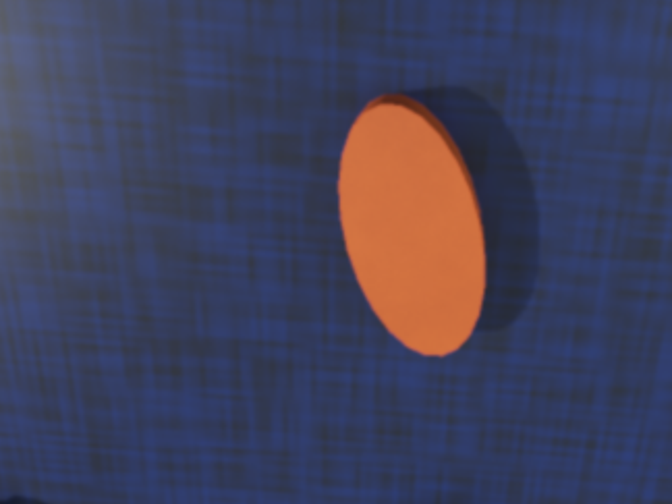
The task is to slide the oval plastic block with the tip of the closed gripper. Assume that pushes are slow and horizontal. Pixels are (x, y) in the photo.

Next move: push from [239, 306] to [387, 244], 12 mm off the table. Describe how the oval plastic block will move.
It slides along with almost no turn.

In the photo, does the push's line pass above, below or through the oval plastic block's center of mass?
Through it

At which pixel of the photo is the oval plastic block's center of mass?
[415, 229]

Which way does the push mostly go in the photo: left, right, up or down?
right
